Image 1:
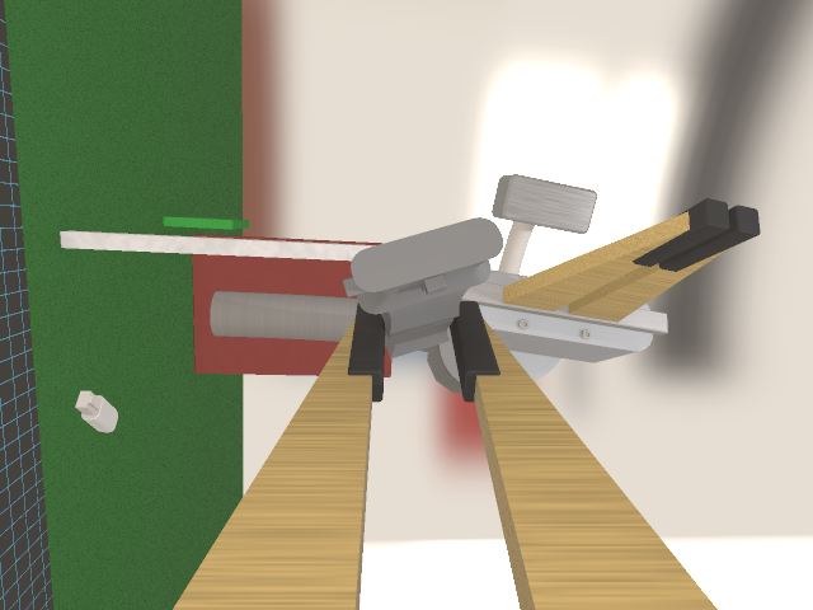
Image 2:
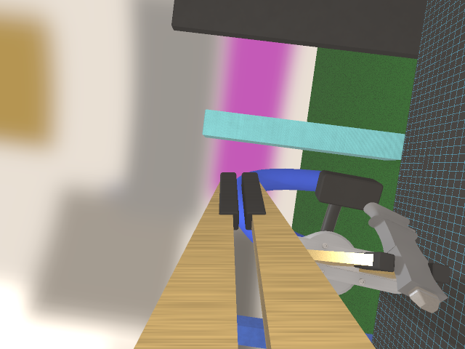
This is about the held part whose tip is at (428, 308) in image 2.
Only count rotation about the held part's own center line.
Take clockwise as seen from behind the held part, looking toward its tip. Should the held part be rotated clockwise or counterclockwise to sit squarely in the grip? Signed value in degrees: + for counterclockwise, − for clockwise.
-17
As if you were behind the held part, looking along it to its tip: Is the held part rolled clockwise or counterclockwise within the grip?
Counterclockwise
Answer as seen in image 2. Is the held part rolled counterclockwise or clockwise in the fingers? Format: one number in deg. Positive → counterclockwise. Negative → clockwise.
-17
